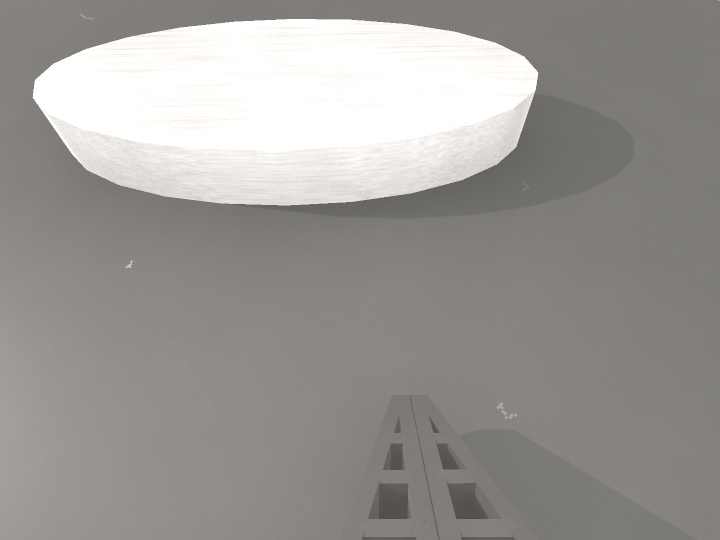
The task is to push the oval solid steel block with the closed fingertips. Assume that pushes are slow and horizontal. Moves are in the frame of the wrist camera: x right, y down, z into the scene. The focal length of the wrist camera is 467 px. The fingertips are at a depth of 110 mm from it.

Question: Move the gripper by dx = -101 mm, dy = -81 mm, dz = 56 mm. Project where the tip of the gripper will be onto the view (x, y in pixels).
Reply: [107, 136]

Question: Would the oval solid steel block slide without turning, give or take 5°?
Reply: No.
